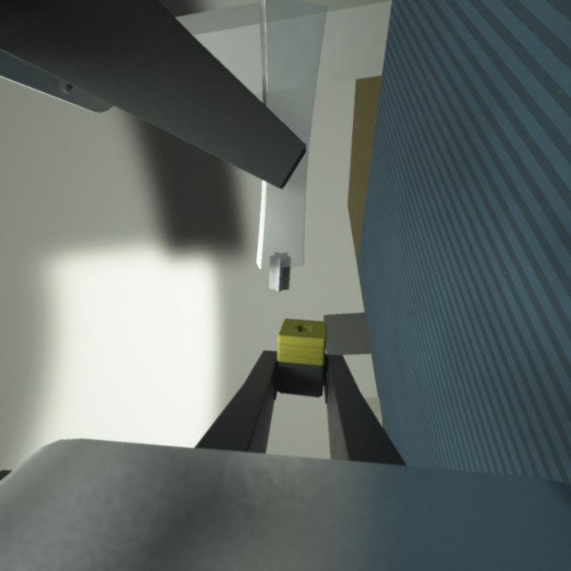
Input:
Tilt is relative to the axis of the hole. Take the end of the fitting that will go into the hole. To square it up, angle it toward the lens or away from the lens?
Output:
Toward the lens
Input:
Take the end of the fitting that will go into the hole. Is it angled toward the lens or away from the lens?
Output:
Away from the lens
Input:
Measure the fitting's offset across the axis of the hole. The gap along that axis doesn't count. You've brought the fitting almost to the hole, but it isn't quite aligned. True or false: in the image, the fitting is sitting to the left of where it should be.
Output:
True
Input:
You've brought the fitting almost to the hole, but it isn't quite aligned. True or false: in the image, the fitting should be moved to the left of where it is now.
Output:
False
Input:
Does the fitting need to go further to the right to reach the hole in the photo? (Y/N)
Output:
Y
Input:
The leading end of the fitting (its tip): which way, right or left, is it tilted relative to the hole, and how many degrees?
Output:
Left, 2°
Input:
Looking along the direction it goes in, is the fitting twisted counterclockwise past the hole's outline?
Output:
Yes.
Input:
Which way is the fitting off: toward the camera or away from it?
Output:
Toward the camera, 3.4 mm.
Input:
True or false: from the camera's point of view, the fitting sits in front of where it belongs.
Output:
True
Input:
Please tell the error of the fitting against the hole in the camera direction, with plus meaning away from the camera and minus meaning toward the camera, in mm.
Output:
-3.4 mm
